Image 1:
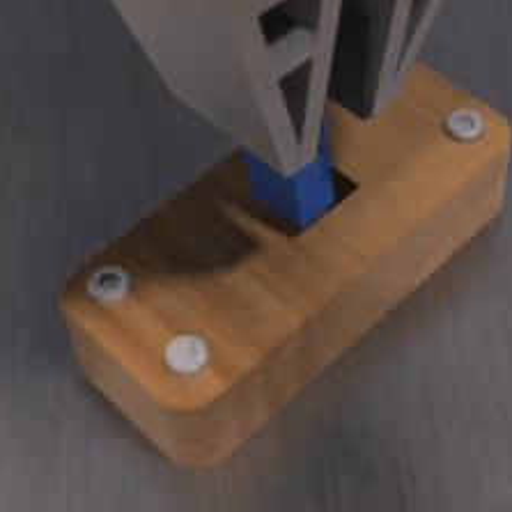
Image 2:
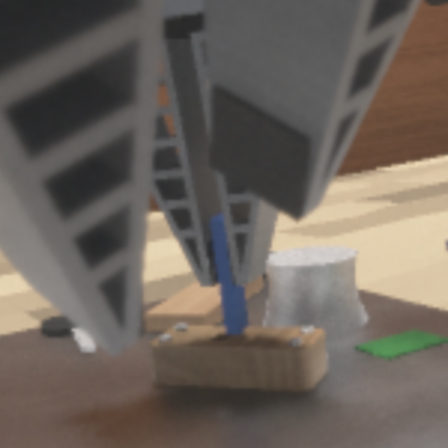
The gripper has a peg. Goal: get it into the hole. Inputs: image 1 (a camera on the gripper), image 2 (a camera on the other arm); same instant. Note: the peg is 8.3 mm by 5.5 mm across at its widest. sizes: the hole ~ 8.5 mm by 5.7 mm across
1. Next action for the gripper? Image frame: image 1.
Swing the peg's back end 4° right and 4° toward the camera, pivoting on its lower end. Move the peg 3.2 mm right and 4.5 mm away from the camera. Then guide it straight in.
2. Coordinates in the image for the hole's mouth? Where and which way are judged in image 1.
(319, 180)
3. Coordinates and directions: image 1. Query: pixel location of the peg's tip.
(293, 198)
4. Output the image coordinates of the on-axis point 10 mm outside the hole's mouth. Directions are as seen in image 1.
(318, 125)
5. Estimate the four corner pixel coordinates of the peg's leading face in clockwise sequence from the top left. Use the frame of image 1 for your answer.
(252, 194), (285, 169), (334, 201), (301, 228)
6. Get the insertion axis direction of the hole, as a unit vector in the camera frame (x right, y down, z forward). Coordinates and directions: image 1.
[0.04, 0.66, 0.75]
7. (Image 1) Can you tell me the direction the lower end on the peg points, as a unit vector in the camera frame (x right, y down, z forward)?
[0.11, 0.70, 0.70]
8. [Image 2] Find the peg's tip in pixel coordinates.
(237, 329)
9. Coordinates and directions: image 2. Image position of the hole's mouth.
(222, 336)
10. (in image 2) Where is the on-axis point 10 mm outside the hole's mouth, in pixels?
(219, 308)
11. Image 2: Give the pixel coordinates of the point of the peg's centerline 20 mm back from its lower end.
(230, 274)
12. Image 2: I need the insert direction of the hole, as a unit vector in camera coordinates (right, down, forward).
[0.11, 0.97, 0.22]
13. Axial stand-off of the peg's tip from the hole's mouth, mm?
2.4 mm
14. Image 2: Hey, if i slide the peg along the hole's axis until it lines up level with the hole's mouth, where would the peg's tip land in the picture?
(238, 336)
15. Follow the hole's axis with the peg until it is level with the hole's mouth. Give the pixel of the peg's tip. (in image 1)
(293, 210)
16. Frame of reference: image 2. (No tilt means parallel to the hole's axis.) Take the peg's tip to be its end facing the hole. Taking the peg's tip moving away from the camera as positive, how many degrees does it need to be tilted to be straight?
-5°
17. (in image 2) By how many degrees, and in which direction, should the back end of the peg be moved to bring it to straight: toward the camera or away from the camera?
5°, away from the camera
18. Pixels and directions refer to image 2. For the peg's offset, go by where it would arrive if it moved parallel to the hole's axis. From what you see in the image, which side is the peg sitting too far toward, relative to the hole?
The right
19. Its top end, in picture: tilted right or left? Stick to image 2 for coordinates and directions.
left
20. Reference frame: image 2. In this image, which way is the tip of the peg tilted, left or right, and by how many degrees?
Right, 2 degrees
